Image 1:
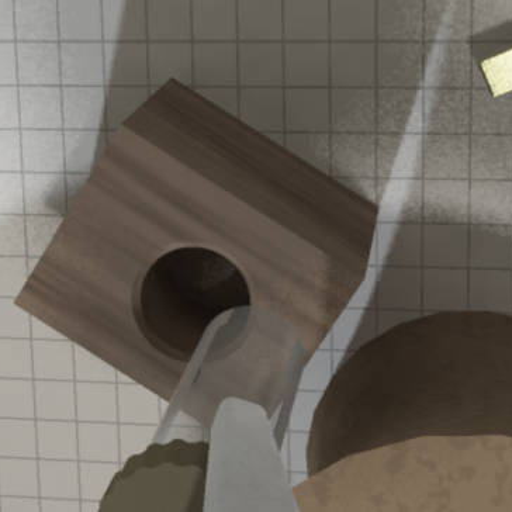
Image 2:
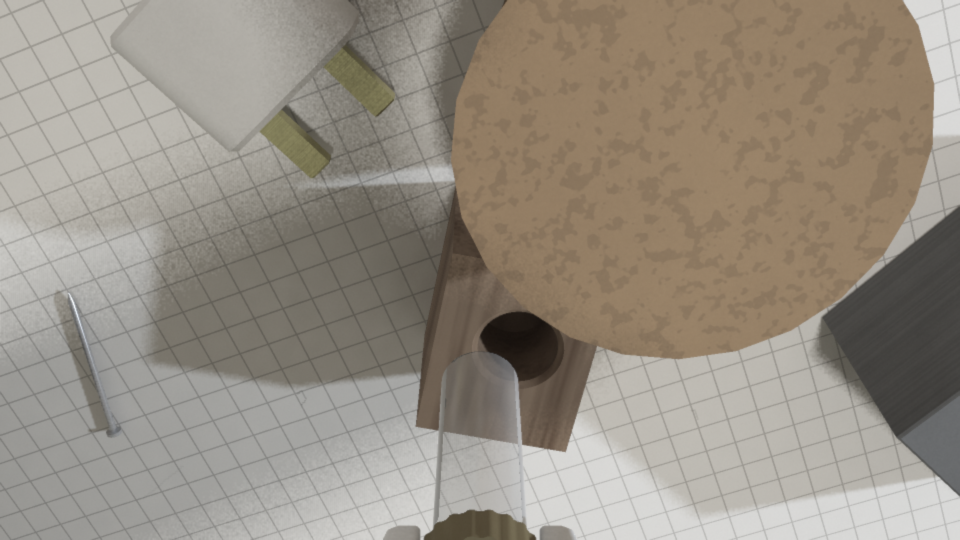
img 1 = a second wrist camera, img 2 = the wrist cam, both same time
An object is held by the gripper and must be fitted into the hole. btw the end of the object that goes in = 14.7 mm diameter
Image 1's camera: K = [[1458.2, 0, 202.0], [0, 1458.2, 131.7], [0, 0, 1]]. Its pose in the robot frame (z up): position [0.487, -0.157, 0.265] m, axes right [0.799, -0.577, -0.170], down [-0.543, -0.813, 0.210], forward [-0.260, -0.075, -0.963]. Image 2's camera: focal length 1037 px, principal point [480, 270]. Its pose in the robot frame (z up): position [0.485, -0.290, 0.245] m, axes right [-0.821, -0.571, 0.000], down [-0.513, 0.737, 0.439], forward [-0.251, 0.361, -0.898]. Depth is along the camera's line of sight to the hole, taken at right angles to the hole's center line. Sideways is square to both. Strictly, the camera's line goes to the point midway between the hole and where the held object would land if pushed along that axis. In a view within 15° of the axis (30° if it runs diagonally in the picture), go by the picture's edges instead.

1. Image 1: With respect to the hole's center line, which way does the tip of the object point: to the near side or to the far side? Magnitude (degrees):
0.0°
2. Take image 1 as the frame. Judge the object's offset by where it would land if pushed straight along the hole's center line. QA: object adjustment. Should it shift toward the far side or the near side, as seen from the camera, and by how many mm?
Far side, 9.4 mm
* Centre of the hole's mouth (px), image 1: [193, 303]
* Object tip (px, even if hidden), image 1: [252, 354]
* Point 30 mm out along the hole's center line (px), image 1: [156, 371]
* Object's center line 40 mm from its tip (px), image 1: [203, 481]
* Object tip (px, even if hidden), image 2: [479, 381]
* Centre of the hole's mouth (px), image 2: [518, 349]
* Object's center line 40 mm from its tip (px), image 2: [479, 517]
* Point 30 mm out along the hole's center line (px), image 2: [523, 426]
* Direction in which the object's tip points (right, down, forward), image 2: [0.00, -0.44, 0.90]
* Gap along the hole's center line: 32.1 mm
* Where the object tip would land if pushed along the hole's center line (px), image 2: [479, 303]
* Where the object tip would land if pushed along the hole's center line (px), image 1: [279, 282]
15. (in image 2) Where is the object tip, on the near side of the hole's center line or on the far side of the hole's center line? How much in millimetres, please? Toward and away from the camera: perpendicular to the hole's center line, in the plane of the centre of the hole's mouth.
Near side, 12.1 mm
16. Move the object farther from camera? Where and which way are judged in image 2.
Yes
